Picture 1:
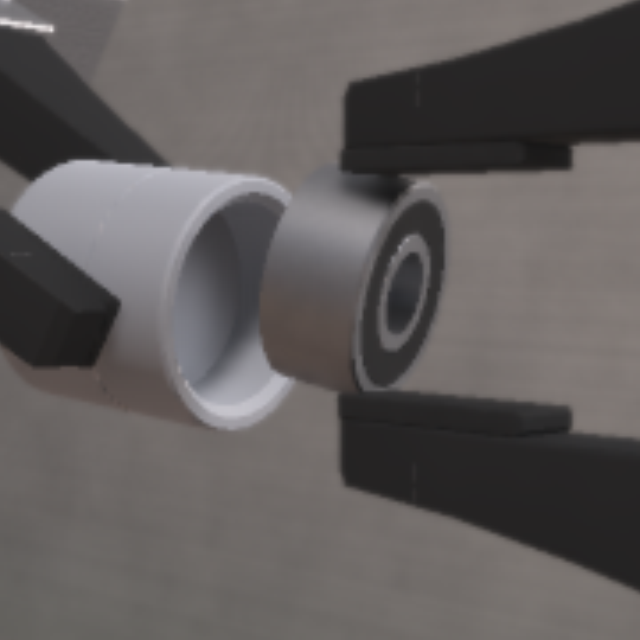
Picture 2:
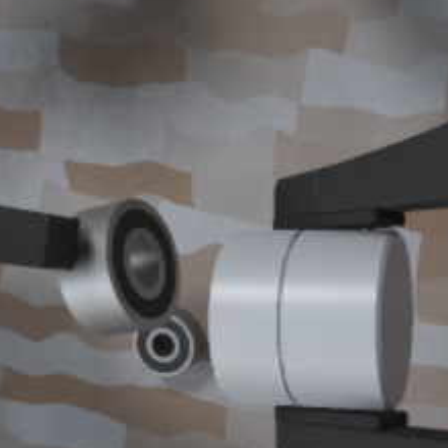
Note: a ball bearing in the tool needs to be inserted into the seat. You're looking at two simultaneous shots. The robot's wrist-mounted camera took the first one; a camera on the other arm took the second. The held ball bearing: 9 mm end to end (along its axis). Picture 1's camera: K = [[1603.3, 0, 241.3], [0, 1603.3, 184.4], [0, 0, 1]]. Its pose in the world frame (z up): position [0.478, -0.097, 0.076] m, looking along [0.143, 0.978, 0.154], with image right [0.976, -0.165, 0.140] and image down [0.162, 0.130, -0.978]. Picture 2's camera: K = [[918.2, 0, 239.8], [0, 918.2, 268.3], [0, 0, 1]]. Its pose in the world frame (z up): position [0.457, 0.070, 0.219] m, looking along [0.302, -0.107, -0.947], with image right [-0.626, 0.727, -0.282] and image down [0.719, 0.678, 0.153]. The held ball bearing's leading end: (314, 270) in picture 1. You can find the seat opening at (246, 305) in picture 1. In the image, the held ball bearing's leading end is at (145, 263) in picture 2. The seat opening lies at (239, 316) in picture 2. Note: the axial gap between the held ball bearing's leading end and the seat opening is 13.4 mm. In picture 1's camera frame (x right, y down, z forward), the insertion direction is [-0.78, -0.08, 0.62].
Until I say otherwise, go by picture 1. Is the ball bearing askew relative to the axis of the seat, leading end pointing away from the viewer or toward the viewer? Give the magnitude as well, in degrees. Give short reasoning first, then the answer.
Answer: Leading end at (314, 270)
10 mm back along its center line: (414, 296)
If it were straight, that would be at (408, 283)
The difference has a component of 10.8 px away from the viewer
At about 6.07 px/mm, that's 10.8 / 6.07 = 1.8 mm
Its back end leans asin(1.8 / 10) = 10° that way, so its leading end points toward the viewer
Answer: 10° toward
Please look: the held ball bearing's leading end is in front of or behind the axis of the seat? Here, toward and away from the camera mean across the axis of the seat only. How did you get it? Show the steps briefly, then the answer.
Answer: Picture 1: leading end at (314, 270), seat at (246, 305)
Picture 2: leading end at (145, 263), seat at (239, 316)
Let g be the gap along the axis, d the offset away from picture 1's camera, and s the offset downward in picture 1
s ≈ -4.2 mm
In picture 1 it looks 5.6 mm out along the axis: 0.79 g + 0.61 d + 0.01 s = 5.6
In picture 2 it looks -7.6 mm across the axis (down is positive): 0.99 d - 0.14 s = -7.6
Solving: g = 13.5 mm, d = -8.3 mm
Answer: In front
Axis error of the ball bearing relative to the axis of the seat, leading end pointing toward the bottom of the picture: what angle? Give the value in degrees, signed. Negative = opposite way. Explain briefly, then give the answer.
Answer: Leading end at (314, 270)
10 mm back along its center line: (414, 296)
If it were straight, that would be at (408, 283)
The difference has a component of 12.0 px toward the bottom of the picture
At about 11.48 px/mm, that's 12.0 / 11.48 = 1.0 mm
Its back end leans asin(1.0 / 10) = 6° that way, so its leading end points toward the top of the picture
Answer: -6
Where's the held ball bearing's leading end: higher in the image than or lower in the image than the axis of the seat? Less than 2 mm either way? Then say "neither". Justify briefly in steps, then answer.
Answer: Leading end at (314, 270), seat at (246, 305)
Gap along the axis ≈ 13.4 mm
Pushed straight in, it lands at (201, 254)
Its miss has a component of 43.4 px toward the top of the picture
Scale that way ≈ 10.25 px/mm
Offset = 43.4 / 10.25 = 4.2 mm
Answer: Higher
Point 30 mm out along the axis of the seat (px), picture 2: (65, 311)
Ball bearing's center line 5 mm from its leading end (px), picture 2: (118, 268)
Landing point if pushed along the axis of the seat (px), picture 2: (228, 263)
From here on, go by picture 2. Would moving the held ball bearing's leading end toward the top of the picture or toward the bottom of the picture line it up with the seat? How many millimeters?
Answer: 7.7 mm down
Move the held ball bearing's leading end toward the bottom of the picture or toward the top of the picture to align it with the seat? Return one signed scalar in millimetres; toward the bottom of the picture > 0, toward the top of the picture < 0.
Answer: 7.7
